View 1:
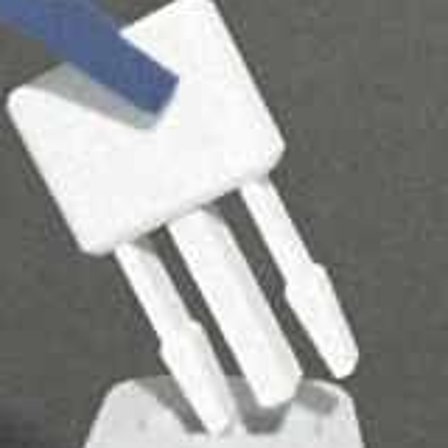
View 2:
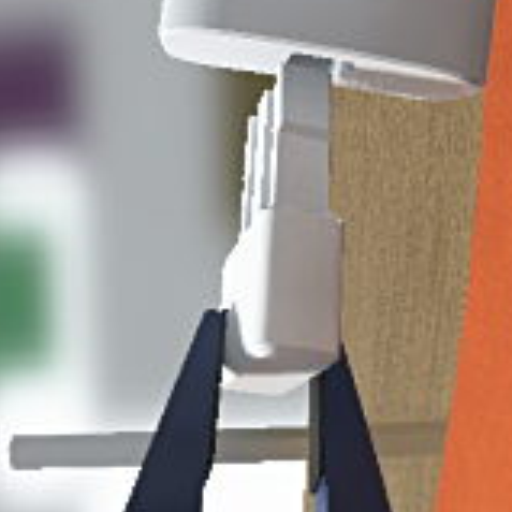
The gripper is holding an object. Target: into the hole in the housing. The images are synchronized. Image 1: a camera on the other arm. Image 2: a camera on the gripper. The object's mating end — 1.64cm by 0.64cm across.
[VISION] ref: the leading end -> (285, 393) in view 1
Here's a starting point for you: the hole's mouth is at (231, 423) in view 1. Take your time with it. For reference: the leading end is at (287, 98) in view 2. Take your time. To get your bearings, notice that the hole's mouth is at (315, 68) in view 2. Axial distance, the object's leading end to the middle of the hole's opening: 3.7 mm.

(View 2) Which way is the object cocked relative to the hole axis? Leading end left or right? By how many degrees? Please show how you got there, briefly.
Leading end at (287, 98)
30 mm back along its center line: (275, 323)
If it were straight, that would be at (254, 326)
The difference has a component of 20.6 px right
At about 8.22 px/mm, that's 20.6 / 8.22 = 2.5 mm
Its tail end leans asin(2.5 / 30) = 5° that way, so its leading end points left
Answer: 5° left

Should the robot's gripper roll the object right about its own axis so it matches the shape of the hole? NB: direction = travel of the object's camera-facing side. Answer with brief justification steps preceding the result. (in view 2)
Across its leading end, its midline runs from (263, 93) to (311, 103)
Matched to the hole, that would run from (262, 95) to (312, 101)
So it's rolled about 9° right
Answer: no

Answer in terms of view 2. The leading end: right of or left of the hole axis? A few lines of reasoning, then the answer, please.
Leading end at (287, 98), hole at (315, 68)
Gap along the axis ≈ 3.7 mm
Pushed straight in, it lands at (291, 70)
Its miss has a component of 23.2 px left
Scale that way ≈ 8.13 px/mm
Offset = 23.2 / 8.13 = 2.9 mm
Answer: left

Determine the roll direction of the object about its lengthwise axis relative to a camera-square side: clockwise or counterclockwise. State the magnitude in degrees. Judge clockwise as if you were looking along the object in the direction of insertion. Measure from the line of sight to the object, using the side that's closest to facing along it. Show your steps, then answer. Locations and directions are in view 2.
Across its leading end, its midline runs from (263, 93) to (311, 103)
Square to the camera, that would run from (262, 97) to (313, 99)
So it's rolled about 16° clockwise
Answer: 16° clockwise

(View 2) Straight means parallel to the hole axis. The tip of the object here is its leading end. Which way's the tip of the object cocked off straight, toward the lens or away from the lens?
Away

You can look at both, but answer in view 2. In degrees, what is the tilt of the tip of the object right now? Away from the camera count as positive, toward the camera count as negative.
+28°

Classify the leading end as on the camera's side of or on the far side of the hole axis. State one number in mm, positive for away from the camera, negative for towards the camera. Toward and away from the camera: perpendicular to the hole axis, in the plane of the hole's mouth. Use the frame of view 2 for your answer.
4.9

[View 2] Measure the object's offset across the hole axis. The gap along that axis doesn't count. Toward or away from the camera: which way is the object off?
Away from the camera

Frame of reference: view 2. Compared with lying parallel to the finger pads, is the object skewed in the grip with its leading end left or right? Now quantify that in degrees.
2° left

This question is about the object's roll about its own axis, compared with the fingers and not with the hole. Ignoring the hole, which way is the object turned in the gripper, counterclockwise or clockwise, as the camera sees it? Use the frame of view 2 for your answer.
It's turned clockwise in the gripper.

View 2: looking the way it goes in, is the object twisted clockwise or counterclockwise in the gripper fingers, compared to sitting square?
clockwise
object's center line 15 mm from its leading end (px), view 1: (211, 252)
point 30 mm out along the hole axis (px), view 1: (234, 109)
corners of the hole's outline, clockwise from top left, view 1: (144, 411), (320, 414), (323, 436), (137, 433)
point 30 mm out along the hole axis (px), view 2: (279, 308)
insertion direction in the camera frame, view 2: [0.13, -0.95, -0.28]
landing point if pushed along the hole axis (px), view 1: (284, 431)
